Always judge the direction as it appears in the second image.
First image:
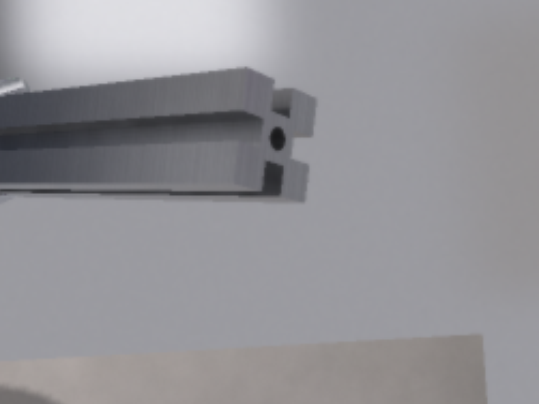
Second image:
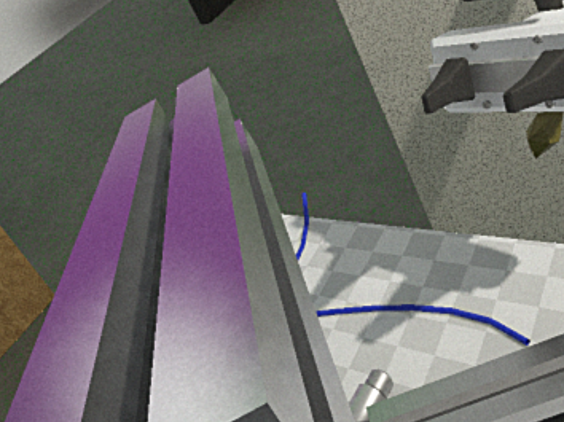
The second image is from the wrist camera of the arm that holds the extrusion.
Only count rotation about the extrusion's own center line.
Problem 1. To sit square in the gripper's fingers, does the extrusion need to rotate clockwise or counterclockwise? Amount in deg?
31° clockwise
